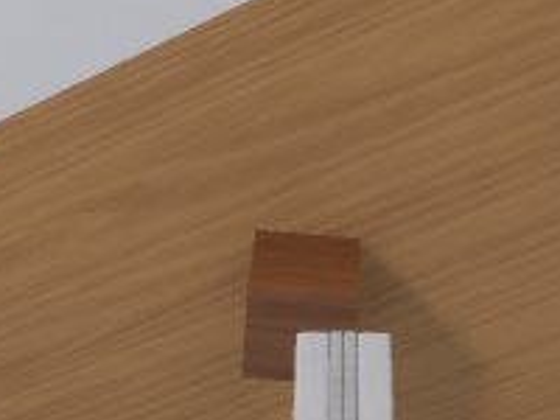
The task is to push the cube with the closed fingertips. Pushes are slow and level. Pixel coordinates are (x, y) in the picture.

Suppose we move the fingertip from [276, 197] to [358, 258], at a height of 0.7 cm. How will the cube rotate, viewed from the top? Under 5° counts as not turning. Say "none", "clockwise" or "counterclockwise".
clockwise
